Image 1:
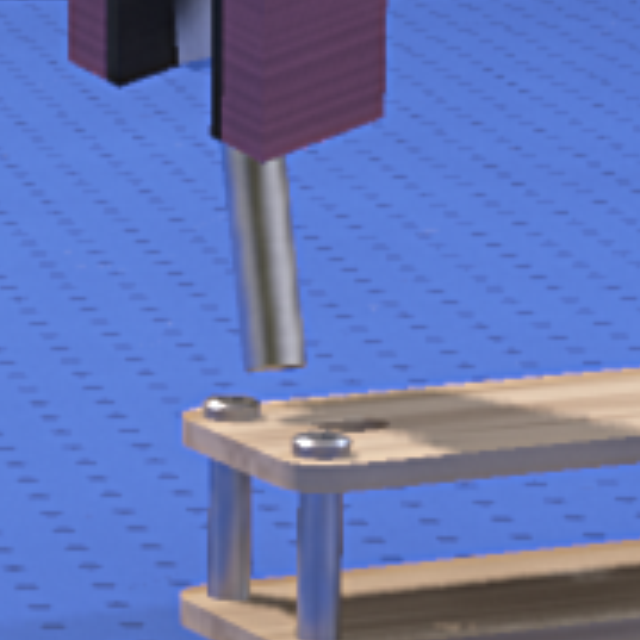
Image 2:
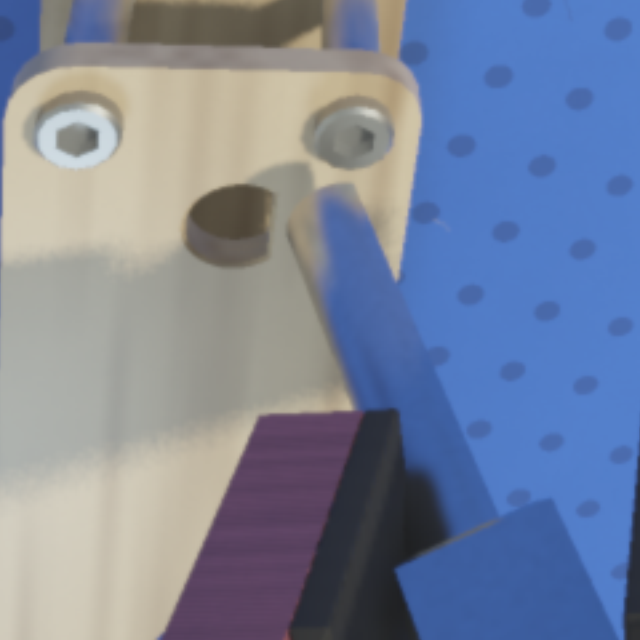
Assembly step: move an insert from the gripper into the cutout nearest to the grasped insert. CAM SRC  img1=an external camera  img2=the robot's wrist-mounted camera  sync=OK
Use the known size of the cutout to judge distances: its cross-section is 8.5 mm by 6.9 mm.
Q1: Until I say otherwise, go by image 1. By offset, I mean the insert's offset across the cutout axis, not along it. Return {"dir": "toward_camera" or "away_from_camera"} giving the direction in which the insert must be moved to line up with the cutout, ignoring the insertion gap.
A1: {"dir": "toward_camera"}
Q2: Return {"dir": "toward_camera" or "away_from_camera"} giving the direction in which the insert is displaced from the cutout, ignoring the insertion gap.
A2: {"dir": "away_from_camera"}
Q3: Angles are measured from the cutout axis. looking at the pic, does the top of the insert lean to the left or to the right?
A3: left
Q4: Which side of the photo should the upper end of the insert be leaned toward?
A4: The right.
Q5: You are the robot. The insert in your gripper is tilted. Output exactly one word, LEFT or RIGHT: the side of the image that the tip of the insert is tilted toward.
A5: RIGHT
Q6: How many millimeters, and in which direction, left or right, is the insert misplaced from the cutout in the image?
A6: 8 mm, left
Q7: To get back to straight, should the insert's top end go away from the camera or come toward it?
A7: Toward
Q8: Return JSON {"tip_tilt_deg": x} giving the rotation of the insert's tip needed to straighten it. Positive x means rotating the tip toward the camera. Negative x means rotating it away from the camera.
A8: {"tip_tilt_deg": -13.0}
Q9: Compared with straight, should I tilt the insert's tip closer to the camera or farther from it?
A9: Farther from the camera.
